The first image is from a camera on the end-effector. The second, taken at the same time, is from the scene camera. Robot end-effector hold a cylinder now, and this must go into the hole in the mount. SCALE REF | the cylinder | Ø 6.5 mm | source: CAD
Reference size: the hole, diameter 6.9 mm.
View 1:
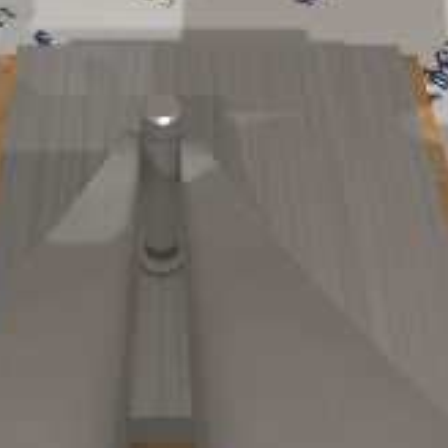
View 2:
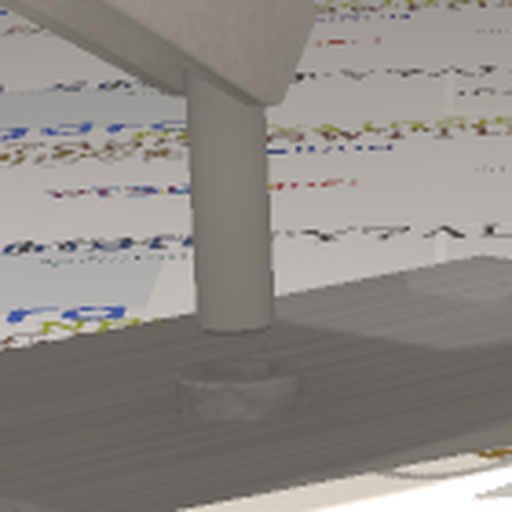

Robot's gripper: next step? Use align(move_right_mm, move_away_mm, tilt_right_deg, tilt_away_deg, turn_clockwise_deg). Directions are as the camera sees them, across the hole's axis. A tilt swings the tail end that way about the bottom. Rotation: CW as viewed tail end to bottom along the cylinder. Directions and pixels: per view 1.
align(0.2, 0.0, 0, 0, 0)
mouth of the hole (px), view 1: (162, 246)
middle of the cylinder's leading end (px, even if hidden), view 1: (161, 237)
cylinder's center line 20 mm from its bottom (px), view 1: (161, 177)
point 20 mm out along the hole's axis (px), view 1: (162, 188)
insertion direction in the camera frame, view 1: [0.00, 0.65, 0.76]
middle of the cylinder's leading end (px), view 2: (236, 330)
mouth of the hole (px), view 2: (239, 370)
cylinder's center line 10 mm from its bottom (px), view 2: (230, 210)
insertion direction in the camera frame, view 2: [0.05, 0.99, 0.10]
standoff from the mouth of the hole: 0.33 cm
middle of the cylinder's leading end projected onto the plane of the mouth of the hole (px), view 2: (238, 369)
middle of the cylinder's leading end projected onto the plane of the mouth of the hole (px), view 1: (161, 246)
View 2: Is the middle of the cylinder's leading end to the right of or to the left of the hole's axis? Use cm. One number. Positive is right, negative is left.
-0.01
